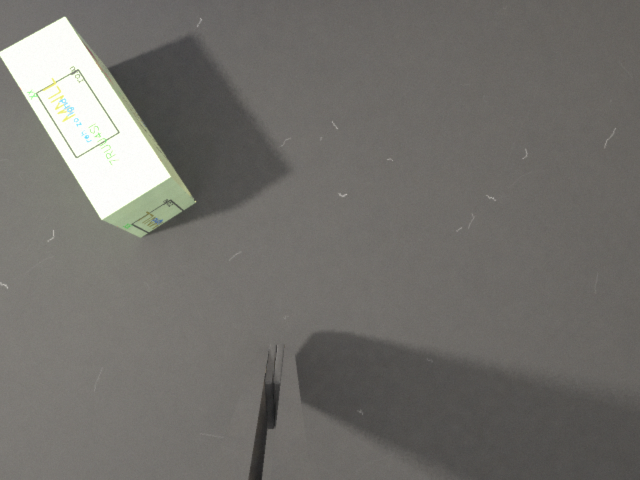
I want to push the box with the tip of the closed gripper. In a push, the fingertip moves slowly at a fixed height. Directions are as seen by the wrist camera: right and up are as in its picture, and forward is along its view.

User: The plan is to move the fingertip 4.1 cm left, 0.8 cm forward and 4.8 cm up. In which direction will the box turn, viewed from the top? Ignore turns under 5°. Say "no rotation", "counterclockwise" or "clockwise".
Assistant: no rotation

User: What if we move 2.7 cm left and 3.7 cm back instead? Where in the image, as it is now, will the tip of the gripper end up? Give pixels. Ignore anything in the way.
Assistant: [134, 420]

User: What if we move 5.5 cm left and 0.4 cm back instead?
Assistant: [89, 370]
